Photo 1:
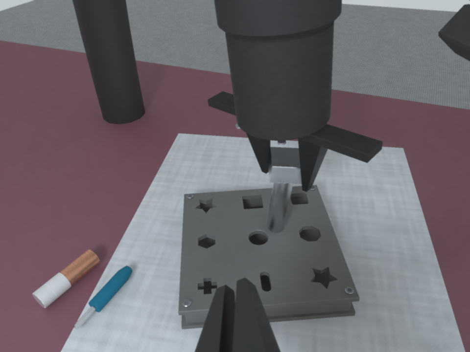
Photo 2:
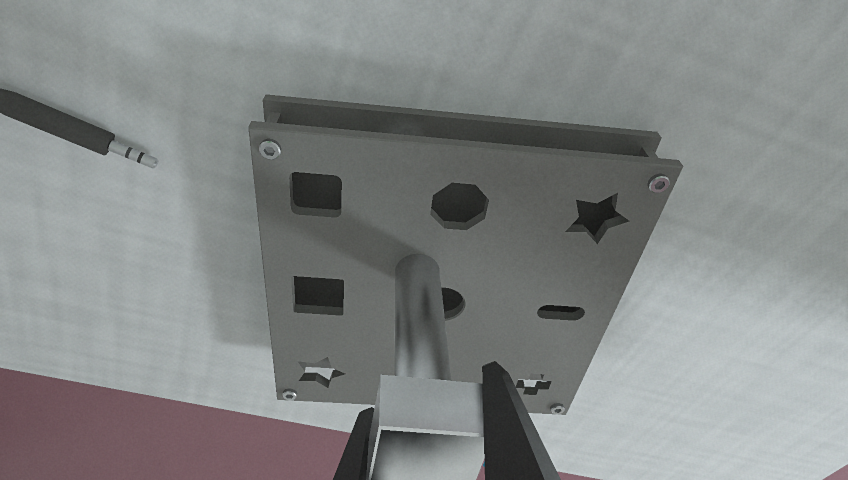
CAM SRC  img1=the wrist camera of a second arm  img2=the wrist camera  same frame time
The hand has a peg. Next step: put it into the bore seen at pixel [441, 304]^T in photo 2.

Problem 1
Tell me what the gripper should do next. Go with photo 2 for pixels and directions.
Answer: Tilt the peg's back end 5° away from the camera, pivoting on its tip. Shift the peg 7.7 mm right and 16.0 mm away from the camera. Then slide it straight in.
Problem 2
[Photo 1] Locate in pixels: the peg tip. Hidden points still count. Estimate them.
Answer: (275, 226)
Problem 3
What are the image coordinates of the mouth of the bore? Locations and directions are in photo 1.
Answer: (258, 237)
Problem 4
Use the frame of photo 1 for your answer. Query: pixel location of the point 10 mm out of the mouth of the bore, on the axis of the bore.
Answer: (258, 228)
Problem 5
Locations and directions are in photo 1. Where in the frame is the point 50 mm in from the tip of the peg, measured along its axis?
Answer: (284, 178)
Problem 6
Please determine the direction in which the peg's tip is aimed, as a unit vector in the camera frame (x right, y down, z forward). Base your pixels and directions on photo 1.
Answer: [-0.05, 0.77, 0.63]
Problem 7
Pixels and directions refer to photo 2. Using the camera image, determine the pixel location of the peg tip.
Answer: (417, 271)
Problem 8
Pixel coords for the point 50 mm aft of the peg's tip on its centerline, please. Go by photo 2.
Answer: (423, 396)
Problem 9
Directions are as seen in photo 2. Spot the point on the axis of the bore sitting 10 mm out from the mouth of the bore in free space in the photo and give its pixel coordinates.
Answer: (442, 326)
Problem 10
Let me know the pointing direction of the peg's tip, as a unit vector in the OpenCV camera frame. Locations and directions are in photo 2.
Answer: [-0.04, -0.55, 0.83]
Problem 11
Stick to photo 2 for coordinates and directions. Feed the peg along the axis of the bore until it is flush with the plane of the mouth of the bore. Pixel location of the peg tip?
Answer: (417, 270)
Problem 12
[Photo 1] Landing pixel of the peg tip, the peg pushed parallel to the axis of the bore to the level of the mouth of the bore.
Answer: (275, 226)
